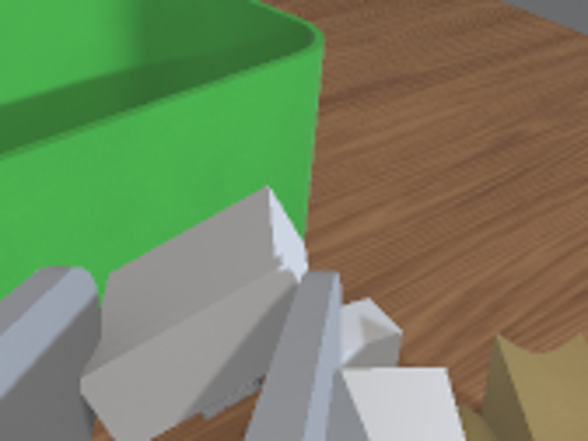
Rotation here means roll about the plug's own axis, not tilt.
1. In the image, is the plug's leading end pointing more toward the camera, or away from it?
away
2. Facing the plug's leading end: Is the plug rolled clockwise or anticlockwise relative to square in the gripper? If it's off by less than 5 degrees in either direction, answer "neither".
clockwise
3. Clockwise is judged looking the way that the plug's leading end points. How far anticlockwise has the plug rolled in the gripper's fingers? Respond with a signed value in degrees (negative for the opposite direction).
28.1
